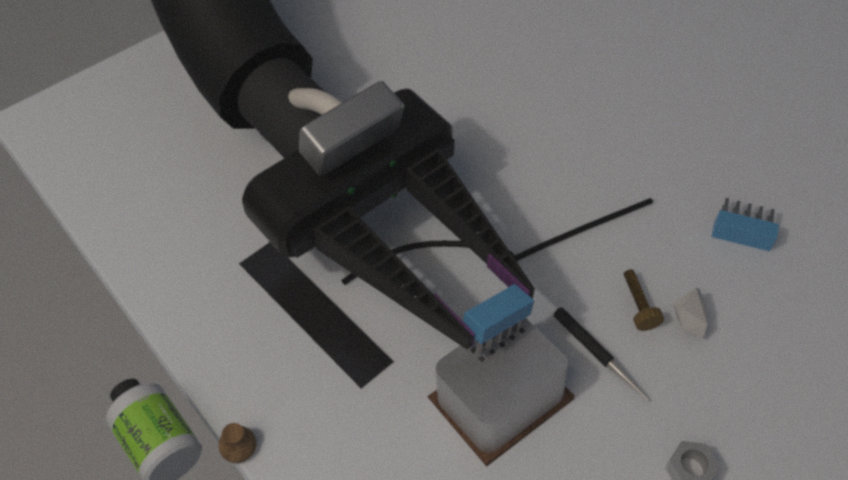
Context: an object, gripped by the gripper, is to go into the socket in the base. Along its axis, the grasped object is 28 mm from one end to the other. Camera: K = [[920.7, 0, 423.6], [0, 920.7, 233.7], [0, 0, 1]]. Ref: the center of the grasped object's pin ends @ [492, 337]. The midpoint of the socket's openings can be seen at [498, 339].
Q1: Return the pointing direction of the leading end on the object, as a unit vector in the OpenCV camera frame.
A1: [-0.11, 0.74, 0.66]
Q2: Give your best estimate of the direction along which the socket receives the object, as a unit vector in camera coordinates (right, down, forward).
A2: [0.05, 0.62, 0.78]
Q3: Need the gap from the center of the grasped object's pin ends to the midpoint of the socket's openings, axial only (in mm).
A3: 6.5 mm
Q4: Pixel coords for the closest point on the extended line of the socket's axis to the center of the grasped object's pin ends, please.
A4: [498, 333]
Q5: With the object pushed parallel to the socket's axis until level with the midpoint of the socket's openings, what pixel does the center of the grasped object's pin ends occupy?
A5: [492, 343]
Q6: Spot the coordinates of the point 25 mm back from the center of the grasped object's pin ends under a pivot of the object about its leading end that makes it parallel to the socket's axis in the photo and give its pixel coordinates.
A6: [493, 314]
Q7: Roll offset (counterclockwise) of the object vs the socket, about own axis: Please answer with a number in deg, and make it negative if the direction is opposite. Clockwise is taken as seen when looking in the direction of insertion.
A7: 2.2
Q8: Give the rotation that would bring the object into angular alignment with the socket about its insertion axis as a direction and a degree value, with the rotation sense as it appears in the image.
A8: clockwise 2.2 deg
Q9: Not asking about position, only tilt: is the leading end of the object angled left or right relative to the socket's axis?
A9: left
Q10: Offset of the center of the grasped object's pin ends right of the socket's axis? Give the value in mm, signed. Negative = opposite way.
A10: -3.2
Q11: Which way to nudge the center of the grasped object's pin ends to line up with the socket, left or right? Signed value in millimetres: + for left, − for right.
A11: -3.2
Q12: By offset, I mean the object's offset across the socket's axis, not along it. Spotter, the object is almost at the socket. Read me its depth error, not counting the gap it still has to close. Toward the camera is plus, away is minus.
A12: +2.6 mm
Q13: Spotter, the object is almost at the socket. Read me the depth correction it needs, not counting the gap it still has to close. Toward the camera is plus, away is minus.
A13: -2.6 mm
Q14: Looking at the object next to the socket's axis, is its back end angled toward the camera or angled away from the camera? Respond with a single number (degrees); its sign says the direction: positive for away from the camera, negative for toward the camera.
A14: 10.1
